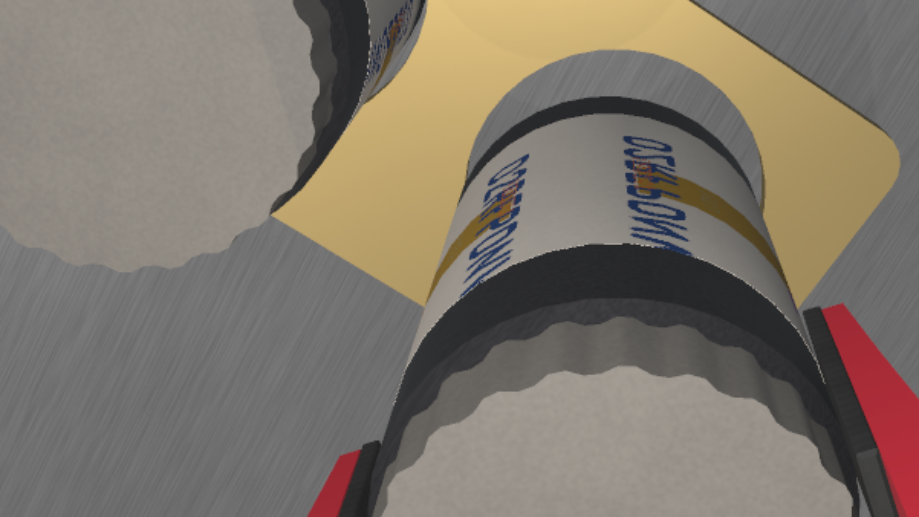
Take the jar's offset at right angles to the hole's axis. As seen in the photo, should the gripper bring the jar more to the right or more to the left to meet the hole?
It should bring it more to the right.

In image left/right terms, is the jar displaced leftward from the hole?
Yes

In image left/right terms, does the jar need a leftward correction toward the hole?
No
